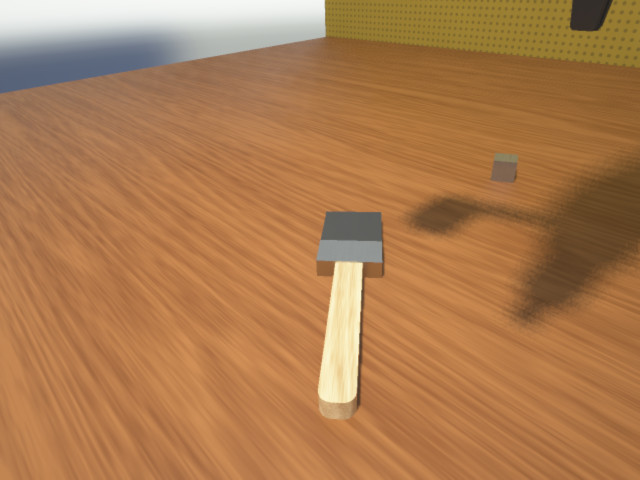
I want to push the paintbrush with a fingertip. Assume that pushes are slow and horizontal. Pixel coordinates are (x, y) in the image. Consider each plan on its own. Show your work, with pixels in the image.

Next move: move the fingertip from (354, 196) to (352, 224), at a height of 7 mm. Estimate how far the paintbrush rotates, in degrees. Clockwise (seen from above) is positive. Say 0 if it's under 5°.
Center of mass: (348, 271)
Looking along the push, its line passes 1 mm right of the center of mass.
That leaves almost no lever to turn it.
Answer: 0

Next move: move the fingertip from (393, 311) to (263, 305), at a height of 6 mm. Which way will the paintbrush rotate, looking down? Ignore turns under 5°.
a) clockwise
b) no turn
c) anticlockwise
Center of mass: (348, 271)
Looking along the push, its line passes 38 mm left of the center of mass.
Pushing on the left turns it clockwise.
Answer: a

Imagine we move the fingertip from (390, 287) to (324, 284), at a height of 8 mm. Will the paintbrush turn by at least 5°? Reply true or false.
Center of mass: (348, 271)
Looking along the push, its line passes 18 mm left of the center of mass.
Pushing on the left turns it clockwise.
Answer: true

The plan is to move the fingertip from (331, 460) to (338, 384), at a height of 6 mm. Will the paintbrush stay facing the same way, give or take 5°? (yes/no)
Center of mass: (348, 271)
The line of the push goes through the center of mass.
That leaves almost no lever to turn it.
Answer: yes
